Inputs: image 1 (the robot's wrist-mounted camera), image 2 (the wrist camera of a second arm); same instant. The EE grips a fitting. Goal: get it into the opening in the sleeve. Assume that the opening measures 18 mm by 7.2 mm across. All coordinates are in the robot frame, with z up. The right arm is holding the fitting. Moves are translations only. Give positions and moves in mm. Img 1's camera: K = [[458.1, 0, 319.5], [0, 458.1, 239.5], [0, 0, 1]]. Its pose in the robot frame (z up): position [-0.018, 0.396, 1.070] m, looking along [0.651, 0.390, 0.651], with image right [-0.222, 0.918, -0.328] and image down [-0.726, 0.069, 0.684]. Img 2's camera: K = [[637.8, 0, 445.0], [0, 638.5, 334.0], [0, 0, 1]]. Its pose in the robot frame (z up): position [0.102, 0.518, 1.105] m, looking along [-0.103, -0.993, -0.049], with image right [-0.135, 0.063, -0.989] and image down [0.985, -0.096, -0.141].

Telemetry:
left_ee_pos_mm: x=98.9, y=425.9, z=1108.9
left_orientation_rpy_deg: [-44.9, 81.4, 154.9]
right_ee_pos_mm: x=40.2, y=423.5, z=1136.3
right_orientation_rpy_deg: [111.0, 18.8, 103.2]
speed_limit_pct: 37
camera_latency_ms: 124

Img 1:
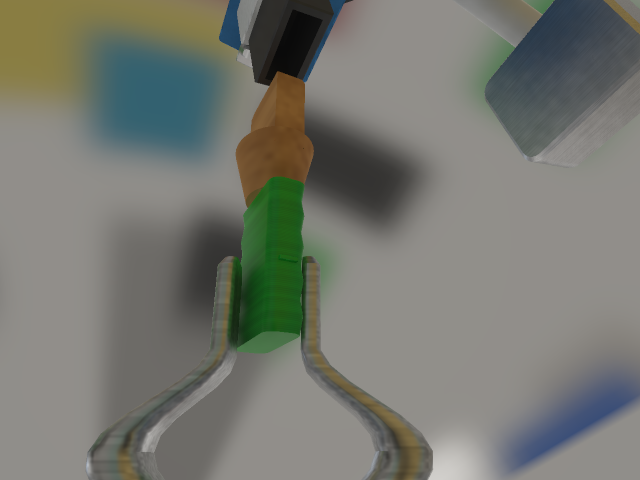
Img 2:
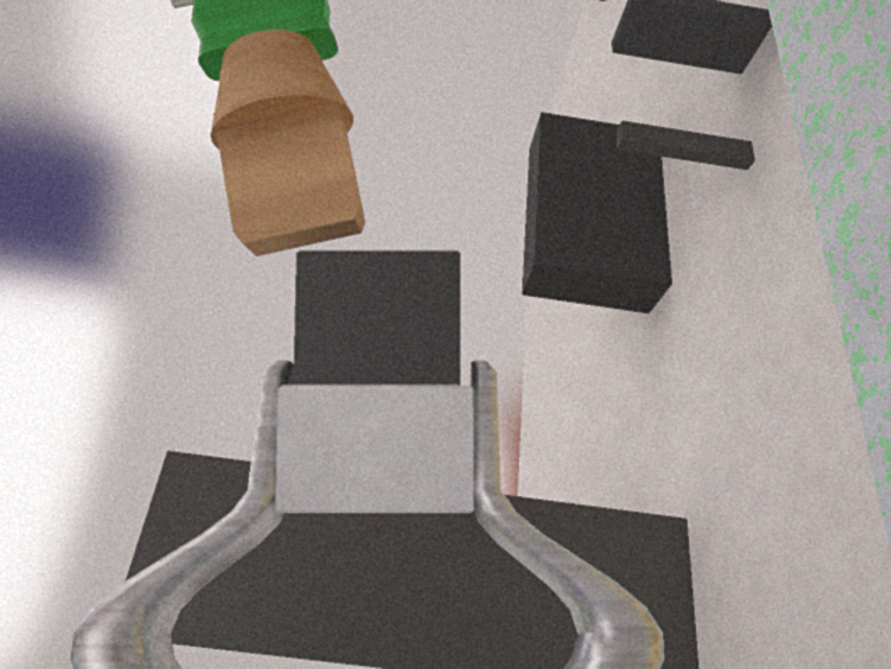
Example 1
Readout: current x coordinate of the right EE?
40.2 mm
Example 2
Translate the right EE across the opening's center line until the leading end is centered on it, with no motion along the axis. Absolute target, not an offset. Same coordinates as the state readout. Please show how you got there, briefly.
Now at x=40.2, y=423.5, z=1136.3
Move by x=-1.5, y=0.8, z=-11.1
x: 40.2 - 1.5 = 38.7
y: 423.5 + 0.8 = 424.3
z: 1136.3 - 11.1 = 1125.2
Final answer: x=38.7, y=424.3, z=1125.2
